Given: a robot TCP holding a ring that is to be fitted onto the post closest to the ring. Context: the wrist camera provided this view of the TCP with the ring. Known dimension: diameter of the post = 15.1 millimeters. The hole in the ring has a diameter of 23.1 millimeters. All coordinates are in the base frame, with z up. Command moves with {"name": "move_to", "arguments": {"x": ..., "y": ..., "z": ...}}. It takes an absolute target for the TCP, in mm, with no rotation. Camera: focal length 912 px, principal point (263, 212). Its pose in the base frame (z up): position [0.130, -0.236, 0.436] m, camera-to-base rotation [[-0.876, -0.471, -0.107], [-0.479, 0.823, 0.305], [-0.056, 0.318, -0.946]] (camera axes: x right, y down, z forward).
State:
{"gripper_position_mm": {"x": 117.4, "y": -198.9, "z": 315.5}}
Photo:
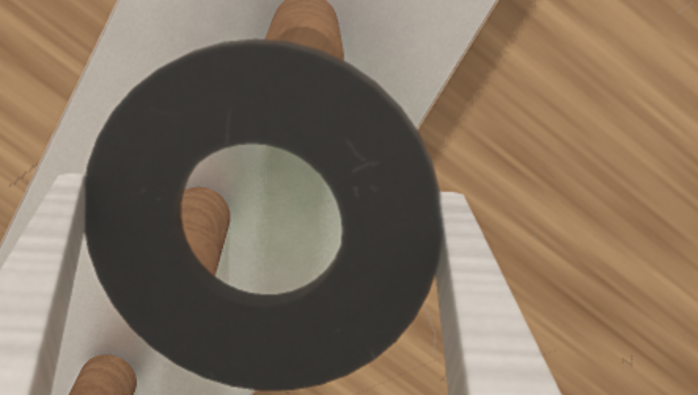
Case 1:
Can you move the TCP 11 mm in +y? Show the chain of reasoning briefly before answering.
Now at {"x": 117.4, "y": -198.9, "z": 315.5}
Move by {"x": 0.0, "y": 11.0, "z": 0.0}
x: 117.4 + 0.0 = 117.4
y: -198.9 + 11.0 = -187.9
z: 315.5 + 0.0 = 315.5
So: {"name": "move_to", "arguments": {"x": 117.4, "y": -187.9, "z": 315.5}}
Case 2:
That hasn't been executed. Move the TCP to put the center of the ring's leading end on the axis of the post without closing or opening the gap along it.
{"name": "move_to", "arguments": {"x": 120.4, "y": -214.1, "z": 315.5}}
